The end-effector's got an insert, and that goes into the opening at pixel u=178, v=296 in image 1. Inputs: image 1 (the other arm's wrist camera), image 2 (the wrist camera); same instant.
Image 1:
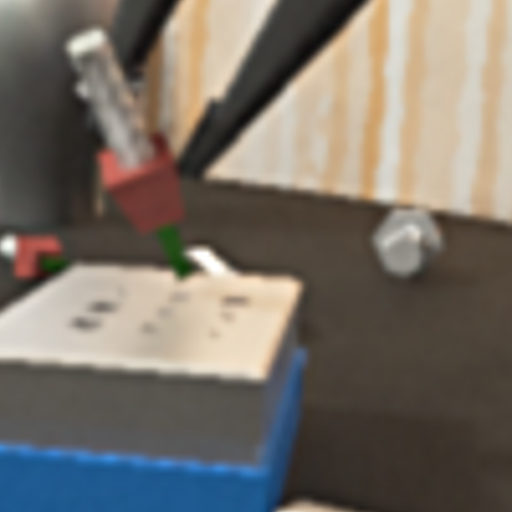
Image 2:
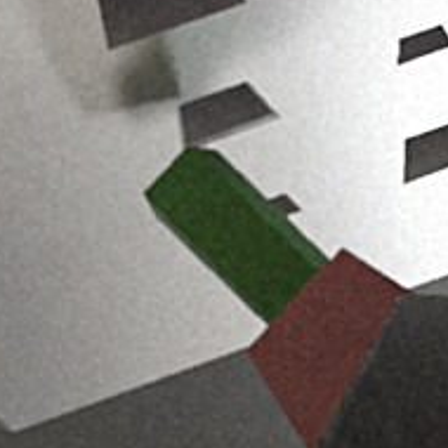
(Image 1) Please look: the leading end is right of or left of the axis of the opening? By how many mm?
Right, 1 mm
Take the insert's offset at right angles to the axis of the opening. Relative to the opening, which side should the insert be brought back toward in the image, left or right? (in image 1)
Left
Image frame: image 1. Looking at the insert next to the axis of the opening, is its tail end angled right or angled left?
Left
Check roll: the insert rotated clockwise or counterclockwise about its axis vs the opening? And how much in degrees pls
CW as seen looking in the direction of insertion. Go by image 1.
Counterclockwise, 13 degrees
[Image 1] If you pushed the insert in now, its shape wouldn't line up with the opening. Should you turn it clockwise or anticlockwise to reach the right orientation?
Turn it clockwise.
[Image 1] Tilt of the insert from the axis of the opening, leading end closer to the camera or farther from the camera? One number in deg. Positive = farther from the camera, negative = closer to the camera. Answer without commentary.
23
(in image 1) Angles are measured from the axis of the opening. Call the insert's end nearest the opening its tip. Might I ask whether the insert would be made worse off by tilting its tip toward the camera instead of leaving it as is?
No
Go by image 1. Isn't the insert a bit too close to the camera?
No
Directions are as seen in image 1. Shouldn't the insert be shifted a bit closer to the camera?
Yes
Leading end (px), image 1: [184, 272]
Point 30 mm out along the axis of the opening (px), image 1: [186, 147]
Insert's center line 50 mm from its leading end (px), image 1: [93, 57]
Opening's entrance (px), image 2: [221, 114]
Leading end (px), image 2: [174, 174]
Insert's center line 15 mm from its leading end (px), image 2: [318, 314]
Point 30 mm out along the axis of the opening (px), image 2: [327, 437]
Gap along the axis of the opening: 4 mm
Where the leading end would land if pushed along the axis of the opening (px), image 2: [162, 133]
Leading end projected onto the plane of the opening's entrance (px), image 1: [183, 292]
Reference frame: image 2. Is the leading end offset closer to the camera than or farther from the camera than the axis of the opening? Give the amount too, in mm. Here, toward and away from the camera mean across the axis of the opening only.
0 mm
